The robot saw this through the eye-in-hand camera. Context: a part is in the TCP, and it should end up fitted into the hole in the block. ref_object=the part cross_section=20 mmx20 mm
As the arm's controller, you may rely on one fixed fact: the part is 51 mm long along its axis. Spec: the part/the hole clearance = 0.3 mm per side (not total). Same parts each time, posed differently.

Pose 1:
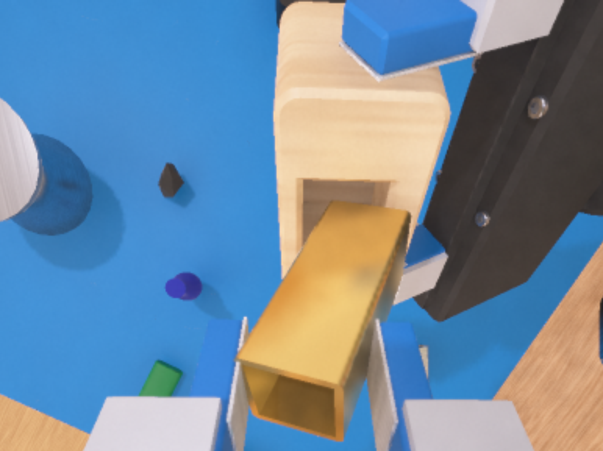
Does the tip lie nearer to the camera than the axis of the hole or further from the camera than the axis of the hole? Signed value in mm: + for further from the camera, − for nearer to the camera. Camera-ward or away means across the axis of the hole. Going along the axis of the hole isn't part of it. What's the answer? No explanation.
2.6

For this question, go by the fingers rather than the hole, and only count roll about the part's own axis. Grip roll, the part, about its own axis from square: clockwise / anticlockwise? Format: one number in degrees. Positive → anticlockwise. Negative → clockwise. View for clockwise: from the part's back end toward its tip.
6

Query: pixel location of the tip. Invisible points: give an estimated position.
(367, 242)

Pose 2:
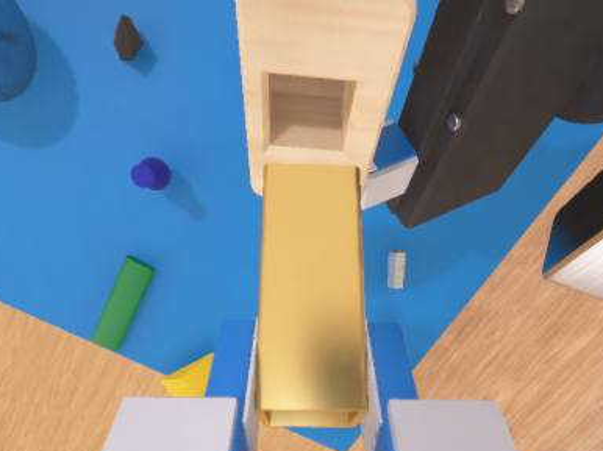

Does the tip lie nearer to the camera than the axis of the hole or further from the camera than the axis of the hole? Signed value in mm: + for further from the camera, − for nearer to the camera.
-4.9

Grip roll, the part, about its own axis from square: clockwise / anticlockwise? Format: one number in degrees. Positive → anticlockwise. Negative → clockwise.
0

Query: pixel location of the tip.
(310, 198)

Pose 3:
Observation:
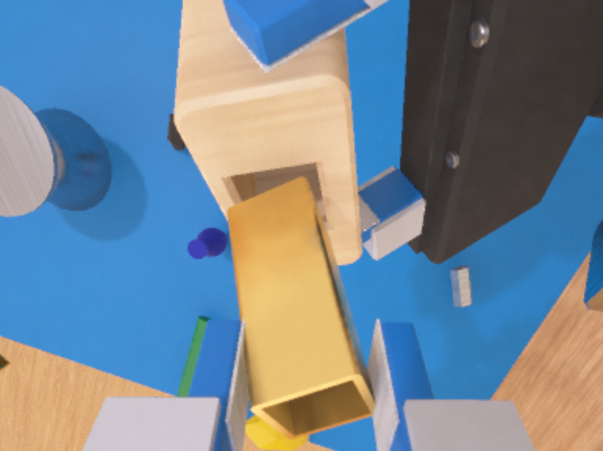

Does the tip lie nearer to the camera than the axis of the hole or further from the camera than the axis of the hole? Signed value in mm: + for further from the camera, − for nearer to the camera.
-2.1

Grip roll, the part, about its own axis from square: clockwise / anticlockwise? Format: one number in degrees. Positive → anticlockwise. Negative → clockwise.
20

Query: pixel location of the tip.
(281, 225)

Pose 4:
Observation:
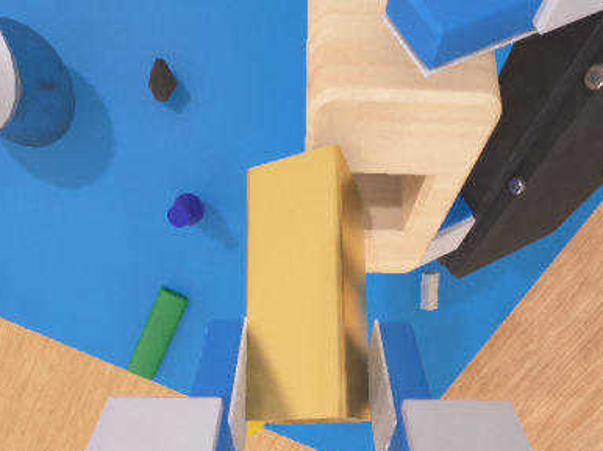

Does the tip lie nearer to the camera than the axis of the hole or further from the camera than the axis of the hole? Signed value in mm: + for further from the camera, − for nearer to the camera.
-11.3

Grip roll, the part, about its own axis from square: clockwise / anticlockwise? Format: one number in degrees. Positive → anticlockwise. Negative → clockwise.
23

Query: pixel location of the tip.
(308, 186)

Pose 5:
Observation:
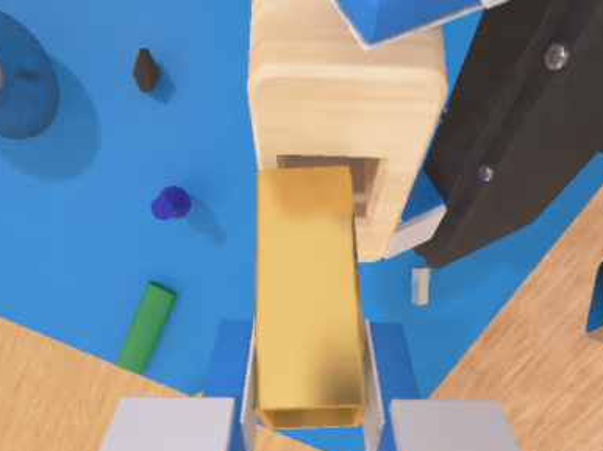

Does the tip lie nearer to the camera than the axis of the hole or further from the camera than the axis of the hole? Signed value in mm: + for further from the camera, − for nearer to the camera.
-2.0

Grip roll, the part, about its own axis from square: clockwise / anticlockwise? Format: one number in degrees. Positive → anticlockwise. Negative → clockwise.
3

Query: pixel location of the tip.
(305, 202)

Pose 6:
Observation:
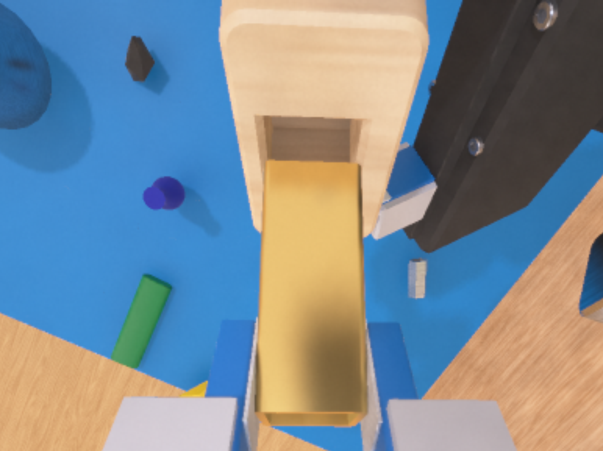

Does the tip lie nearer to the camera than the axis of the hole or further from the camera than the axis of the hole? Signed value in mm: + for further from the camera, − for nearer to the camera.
0.0

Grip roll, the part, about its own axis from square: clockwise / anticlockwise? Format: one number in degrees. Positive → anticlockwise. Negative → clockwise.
0

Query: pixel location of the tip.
(311, 195)

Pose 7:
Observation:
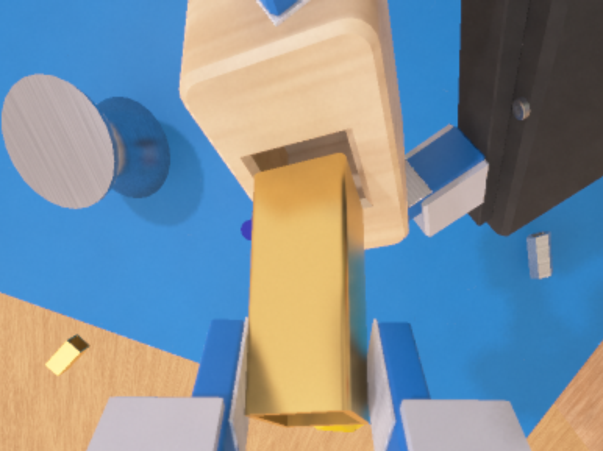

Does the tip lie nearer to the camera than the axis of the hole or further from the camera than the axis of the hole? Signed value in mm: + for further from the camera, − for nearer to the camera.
0.0

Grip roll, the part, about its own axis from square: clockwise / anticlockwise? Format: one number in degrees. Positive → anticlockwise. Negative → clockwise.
20

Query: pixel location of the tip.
(311, 195)

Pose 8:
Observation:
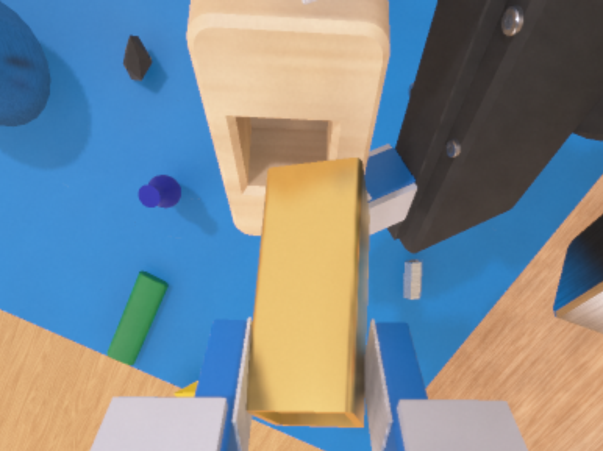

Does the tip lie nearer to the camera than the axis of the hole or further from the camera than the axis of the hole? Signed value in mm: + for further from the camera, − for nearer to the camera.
-2.2

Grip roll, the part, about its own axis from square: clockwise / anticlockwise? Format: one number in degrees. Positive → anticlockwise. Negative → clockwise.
15

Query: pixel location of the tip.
(322, 196)
